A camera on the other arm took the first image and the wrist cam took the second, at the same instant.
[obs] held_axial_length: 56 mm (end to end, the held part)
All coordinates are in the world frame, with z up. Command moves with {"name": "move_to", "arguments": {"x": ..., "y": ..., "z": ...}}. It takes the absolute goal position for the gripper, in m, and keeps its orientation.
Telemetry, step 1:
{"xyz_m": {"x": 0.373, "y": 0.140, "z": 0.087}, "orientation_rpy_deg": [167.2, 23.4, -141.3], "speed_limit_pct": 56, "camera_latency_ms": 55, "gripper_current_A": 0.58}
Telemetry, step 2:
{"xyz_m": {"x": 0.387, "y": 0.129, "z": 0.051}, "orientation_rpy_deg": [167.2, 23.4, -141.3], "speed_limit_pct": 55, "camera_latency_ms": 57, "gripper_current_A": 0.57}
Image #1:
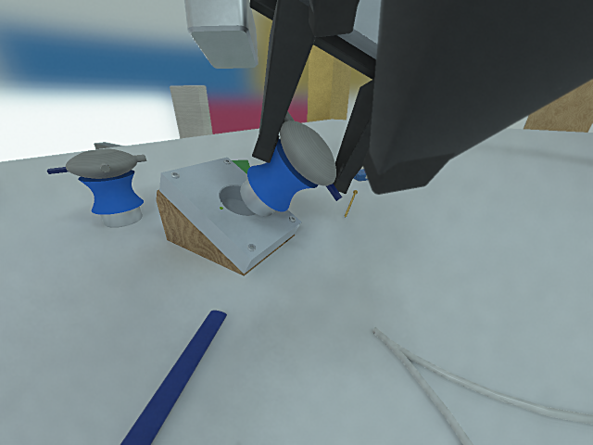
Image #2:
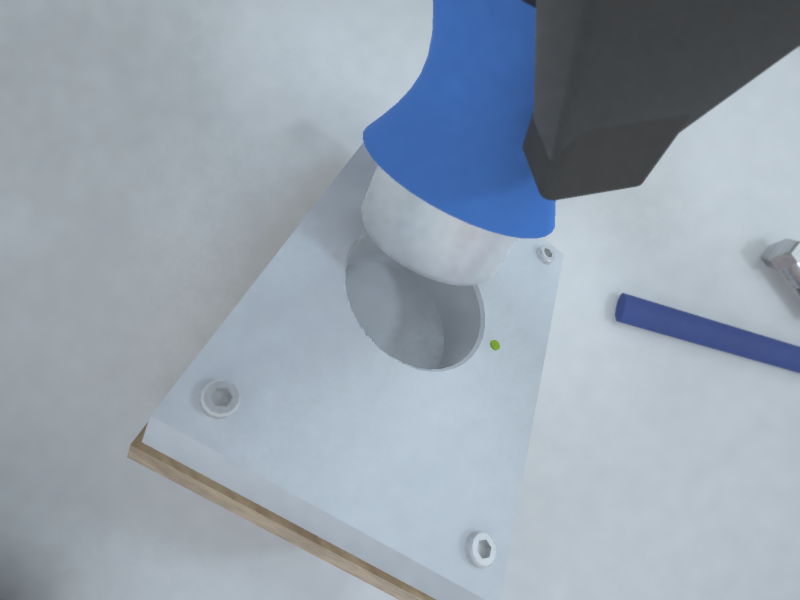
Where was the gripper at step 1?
{"x": 0.373, "y": 0.140, "z": 0.087}
